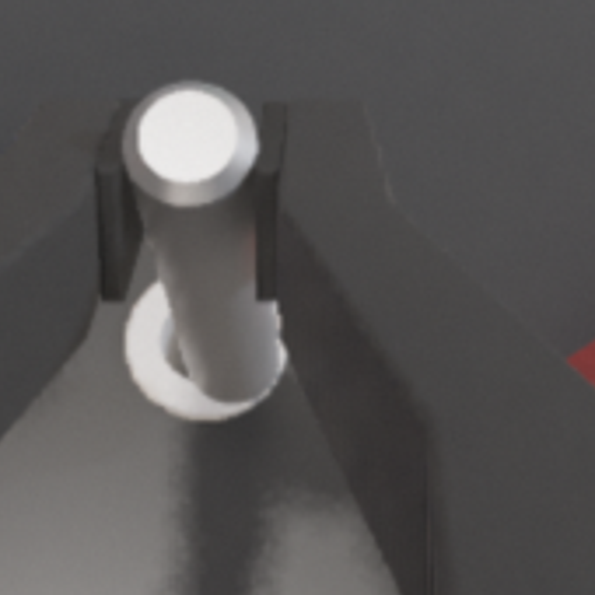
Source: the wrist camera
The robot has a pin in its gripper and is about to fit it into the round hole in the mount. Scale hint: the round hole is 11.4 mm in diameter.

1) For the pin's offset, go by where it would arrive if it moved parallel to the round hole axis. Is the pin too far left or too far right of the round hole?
right
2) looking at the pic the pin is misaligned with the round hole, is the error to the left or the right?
to the right
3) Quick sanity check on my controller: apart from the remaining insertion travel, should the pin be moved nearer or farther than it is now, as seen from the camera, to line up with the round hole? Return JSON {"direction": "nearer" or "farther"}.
{"direction": "farther"}
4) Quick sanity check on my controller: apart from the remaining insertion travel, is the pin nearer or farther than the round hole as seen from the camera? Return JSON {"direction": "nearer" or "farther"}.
{"direction": "nearer"}
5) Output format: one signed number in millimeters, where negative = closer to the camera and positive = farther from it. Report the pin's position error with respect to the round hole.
-7
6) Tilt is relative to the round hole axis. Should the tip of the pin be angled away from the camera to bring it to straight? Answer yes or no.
no
